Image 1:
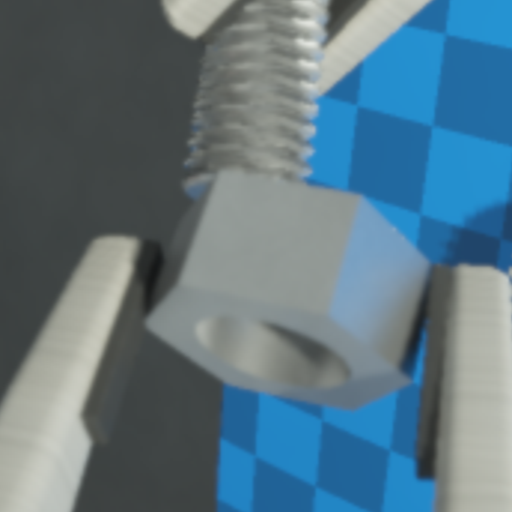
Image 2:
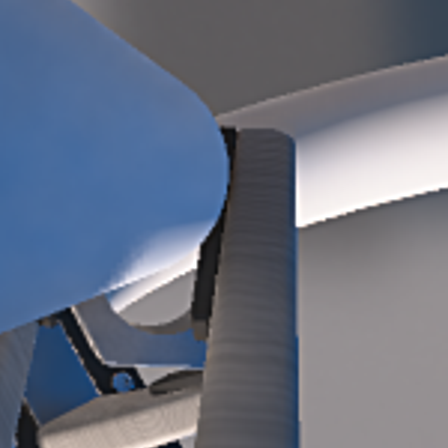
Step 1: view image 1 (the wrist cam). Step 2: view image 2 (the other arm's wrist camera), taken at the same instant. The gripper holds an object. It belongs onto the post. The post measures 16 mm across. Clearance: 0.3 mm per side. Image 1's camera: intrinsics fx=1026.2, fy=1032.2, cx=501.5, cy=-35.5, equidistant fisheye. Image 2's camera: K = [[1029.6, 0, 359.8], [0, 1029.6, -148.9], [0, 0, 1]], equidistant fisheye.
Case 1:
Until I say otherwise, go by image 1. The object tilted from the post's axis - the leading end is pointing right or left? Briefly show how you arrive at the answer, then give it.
Leading end at (305, 243)
10 mm back along its center line: (281, 324)
If it were straight, that would be at (297, 333)
The difference has a component of 17.0 px left
At about 9.42 px/mm, that's 17.0 / 9.42 = 1.8 mm
Its tail end leans asin(1.8 / 10) = 10° that way, so its leading end points right
So: Right

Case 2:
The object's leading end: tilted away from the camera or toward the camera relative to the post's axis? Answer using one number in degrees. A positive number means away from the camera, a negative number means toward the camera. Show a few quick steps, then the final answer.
If it were straight, the object would be seen about 79° from end-on
It's seen about 63° from end-on
Its tail end leans 79 - 63 = 16° toward the camera, so its leading end points away from the camera
So: 16

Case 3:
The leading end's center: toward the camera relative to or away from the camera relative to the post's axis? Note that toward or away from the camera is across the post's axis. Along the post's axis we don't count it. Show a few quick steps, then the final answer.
Leading end at (305, 243), post at (244, 199)
Gap along the axis ≈ 6.7 mm
Pushed straight on, it lands at (311, 185)
Its miss has a component of 23.2 px toward the camera
Scale that way ≈ 2.04 px/mm
Offset = 23.2 / 2.04 = 11.4 mm
So: Toward
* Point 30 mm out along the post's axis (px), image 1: (219, 447)
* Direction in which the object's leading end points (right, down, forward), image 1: [0.15, -0.70, 0.70]
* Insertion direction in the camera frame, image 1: [0.04, -0.89, 0.46]
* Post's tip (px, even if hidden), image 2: (183, 177)
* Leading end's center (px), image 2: (163, 274)
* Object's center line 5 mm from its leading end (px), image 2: (157, 272)
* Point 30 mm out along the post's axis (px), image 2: (212, 180)
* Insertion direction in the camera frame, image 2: [0.02, -0.32, -0.95]
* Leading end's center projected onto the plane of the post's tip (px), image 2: (154, 278)

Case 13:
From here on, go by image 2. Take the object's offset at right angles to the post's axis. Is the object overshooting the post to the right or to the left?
left

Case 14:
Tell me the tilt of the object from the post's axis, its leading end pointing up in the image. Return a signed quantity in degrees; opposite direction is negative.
2

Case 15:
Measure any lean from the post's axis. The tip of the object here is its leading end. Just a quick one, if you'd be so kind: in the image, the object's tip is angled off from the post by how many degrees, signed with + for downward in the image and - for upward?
-2°
